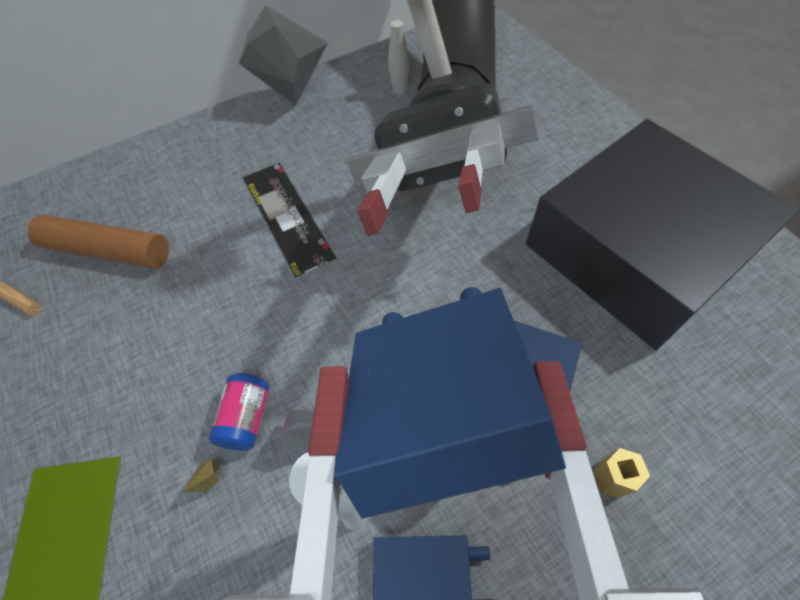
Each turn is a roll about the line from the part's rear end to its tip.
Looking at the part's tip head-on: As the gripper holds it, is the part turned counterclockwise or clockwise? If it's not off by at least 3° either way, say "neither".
clockwise
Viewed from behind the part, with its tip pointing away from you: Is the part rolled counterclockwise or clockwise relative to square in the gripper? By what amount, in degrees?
counterclockwise, 18°
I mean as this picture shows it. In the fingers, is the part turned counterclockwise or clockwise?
counterclockwise
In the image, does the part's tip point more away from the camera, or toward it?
away
